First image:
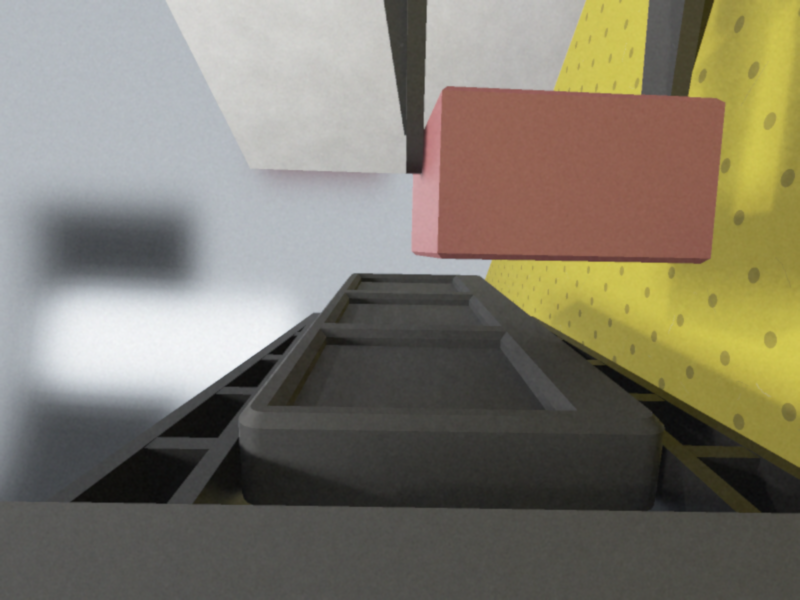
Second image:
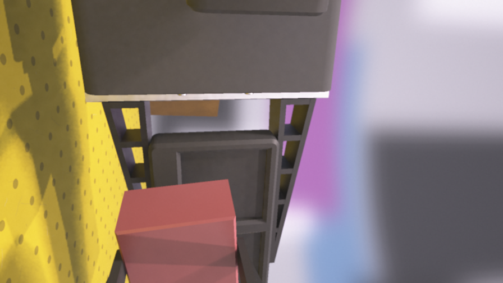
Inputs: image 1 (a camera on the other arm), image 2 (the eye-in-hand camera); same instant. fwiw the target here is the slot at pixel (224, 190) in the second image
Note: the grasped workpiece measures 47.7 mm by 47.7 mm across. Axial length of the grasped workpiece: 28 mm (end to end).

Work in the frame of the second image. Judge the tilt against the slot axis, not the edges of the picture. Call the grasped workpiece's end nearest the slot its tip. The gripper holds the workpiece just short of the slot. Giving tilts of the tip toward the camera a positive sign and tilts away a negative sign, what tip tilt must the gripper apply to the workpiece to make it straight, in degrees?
-4°
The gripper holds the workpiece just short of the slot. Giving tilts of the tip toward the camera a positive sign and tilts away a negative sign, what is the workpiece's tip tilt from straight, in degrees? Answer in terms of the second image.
+4°
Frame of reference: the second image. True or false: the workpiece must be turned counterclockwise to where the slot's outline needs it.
False
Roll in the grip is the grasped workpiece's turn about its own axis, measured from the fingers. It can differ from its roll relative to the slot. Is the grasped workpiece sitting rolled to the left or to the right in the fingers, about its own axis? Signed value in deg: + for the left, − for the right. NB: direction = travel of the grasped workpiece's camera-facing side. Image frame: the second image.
4
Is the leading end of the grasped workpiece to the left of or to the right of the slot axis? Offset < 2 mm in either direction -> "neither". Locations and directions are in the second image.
left
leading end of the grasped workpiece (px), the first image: [528, 258]
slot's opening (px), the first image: [416, 359]
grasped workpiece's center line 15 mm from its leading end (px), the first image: [531, 189]
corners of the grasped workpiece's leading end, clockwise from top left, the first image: [415, 255], [581, 258], [700, 263], [441, 258]
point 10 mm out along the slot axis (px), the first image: [417, 316]
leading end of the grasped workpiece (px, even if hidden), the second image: [182, 221]
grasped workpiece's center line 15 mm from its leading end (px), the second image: [183, 244]
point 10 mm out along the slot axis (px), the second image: [227, 200]
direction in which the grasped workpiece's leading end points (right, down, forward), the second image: [-0.17, -0.48, 0.86]
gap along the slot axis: 23.1 mm
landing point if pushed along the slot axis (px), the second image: [182, 196]
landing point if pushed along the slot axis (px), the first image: [521, 358]
